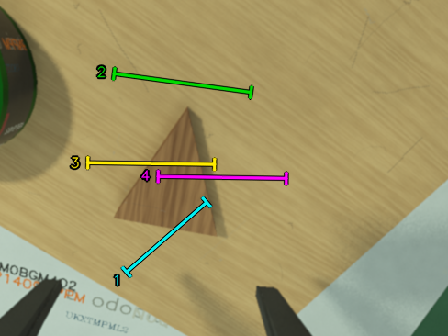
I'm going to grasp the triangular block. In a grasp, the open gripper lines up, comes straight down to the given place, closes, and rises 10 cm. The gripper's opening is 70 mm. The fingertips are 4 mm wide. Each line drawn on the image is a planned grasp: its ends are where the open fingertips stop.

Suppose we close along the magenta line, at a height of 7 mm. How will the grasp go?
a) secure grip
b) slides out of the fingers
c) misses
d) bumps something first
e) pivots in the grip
d
